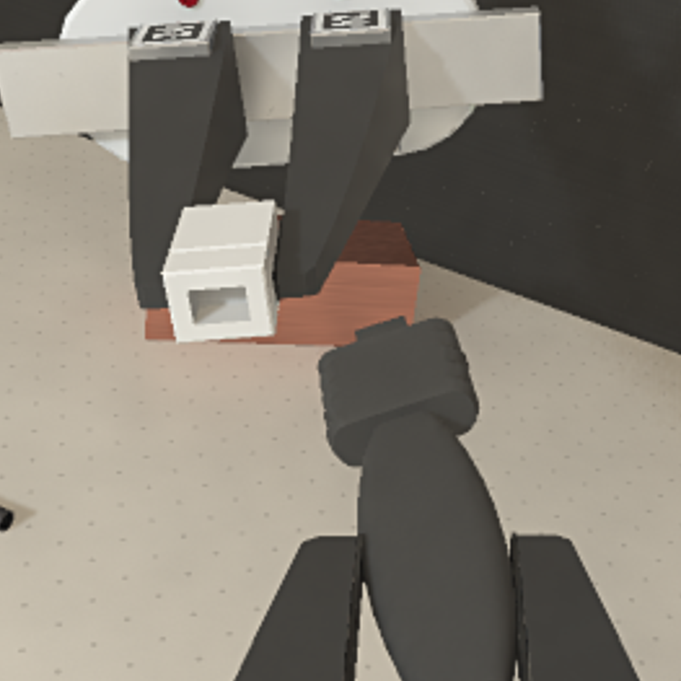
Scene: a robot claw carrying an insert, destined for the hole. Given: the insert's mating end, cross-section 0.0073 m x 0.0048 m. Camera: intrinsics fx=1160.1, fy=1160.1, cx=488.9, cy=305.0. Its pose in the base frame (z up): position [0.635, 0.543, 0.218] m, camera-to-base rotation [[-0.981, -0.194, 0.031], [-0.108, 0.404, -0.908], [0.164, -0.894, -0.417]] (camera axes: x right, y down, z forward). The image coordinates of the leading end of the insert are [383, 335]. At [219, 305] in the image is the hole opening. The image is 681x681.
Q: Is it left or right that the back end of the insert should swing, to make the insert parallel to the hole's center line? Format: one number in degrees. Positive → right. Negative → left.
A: -6

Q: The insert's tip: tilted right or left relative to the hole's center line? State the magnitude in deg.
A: Left, 6 degrees

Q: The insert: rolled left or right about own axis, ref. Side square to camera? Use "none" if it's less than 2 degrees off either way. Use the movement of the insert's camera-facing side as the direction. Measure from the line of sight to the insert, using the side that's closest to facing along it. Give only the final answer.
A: Left

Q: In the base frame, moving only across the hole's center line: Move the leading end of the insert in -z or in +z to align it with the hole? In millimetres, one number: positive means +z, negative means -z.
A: -2

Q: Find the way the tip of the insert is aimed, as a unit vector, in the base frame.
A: [0.31, -0.95, 0.06]

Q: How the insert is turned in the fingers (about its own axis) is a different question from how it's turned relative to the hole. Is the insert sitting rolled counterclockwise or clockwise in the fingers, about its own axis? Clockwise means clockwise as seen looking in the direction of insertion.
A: Counterclockwise

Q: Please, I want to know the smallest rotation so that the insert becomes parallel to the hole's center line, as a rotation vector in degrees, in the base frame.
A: [0, 0, -6]

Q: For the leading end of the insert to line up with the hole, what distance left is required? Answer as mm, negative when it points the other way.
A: 24

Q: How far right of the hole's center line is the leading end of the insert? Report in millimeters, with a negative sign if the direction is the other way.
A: 24

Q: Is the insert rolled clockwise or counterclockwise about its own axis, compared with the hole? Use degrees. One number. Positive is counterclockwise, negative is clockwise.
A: 11

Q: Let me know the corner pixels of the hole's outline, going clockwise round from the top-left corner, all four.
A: [187, 290], [245, 286], [251, 320], [193, 325]

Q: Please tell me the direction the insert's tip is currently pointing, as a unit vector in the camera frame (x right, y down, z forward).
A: [-0.20, -0.49, 0.85]

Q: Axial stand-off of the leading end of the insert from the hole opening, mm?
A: 8 mm
